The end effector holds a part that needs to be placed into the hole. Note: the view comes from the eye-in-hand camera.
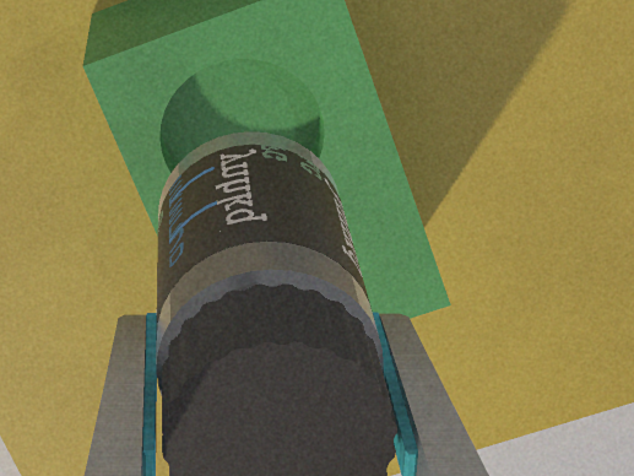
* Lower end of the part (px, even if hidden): [248, 209]
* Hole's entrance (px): [242, 136]
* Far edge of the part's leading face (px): [257, 275]
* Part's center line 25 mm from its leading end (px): [259, 295]
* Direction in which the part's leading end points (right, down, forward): [0.02, -0.39, 0.92]
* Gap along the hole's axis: 29.0 mm
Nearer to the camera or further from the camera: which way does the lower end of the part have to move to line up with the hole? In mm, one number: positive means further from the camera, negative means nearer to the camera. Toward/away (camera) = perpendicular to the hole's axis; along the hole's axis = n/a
0.8
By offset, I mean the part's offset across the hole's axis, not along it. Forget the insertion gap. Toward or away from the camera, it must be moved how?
Away from the camera
